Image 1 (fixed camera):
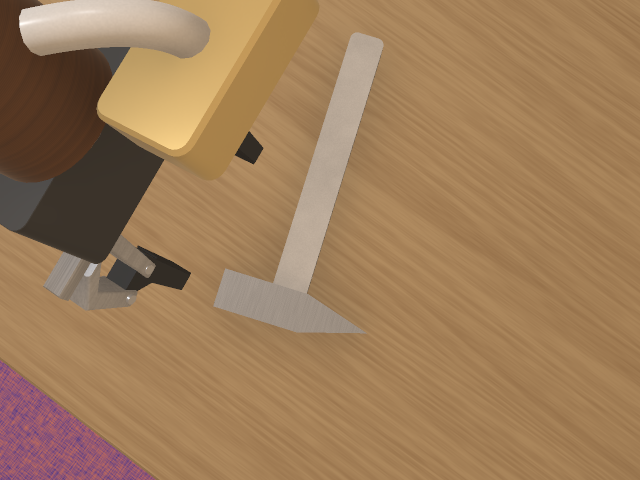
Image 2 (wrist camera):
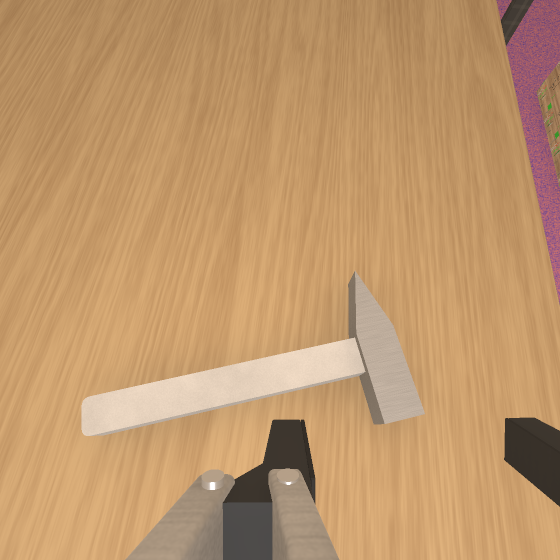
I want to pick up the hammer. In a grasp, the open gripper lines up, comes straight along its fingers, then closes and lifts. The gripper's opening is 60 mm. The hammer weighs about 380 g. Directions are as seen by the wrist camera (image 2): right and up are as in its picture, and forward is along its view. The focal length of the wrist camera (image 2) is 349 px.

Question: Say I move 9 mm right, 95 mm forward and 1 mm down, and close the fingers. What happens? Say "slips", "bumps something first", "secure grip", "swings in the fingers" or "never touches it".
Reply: never touches it

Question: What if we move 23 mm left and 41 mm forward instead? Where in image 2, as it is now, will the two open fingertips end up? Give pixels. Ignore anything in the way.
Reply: (241, 395) and (385, 394)

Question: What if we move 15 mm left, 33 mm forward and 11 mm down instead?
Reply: (259, 429) and (412, 427)

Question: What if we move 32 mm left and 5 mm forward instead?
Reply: (199, 433) and (391, 432)

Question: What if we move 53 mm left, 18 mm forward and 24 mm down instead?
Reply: (150, 485) and (321, 483)

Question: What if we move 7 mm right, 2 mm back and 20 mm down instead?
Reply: (328, 514) and (532, 511)

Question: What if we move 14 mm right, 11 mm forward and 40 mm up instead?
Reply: (345, 303) and (525, 302)
